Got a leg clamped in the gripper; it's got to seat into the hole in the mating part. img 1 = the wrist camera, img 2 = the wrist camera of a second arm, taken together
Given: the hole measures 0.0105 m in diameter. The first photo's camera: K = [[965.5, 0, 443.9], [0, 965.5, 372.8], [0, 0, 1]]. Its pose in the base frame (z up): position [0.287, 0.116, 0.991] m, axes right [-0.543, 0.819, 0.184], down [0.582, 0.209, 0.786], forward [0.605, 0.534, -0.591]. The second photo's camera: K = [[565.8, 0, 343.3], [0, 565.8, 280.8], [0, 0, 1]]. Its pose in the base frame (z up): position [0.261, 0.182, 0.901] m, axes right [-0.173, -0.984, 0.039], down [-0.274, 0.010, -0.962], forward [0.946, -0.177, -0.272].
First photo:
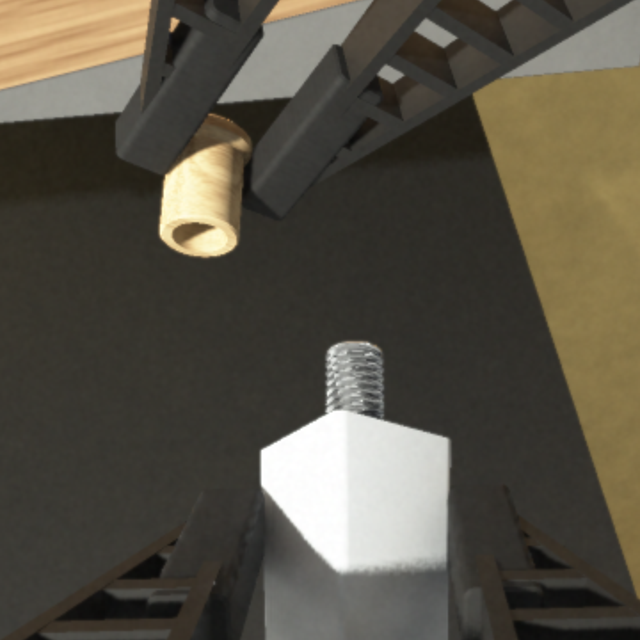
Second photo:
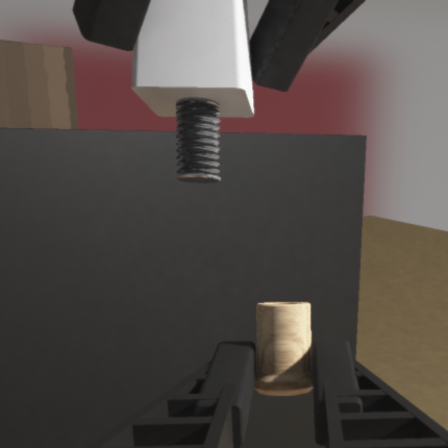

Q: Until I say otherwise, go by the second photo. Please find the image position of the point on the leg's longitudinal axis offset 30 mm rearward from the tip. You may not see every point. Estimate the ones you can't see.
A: (197, 46)
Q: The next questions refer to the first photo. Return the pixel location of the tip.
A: (354, 352)
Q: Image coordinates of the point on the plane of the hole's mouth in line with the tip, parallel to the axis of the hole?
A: (355, 209)
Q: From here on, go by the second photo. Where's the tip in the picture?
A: (199, 180)
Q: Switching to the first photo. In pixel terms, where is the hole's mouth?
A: (199, 237)
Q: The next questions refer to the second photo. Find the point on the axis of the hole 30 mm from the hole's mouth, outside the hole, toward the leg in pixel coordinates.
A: (282, 194)
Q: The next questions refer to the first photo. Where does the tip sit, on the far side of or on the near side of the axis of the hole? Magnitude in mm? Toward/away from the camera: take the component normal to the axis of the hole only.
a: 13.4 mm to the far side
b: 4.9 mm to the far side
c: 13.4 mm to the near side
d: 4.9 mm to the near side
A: c
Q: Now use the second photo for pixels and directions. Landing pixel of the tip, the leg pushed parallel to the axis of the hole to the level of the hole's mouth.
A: (200, 310)
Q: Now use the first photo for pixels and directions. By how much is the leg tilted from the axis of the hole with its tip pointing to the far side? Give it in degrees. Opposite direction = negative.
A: 1
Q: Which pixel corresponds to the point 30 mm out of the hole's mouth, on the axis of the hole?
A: (187, 380)
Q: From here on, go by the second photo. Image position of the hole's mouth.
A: (283, 303)
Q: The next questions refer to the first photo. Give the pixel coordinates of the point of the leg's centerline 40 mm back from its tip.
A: (356, 584)
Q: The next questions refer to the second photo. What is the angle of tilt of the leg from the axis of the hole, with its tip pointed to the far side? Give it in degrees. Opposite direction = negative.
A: 1
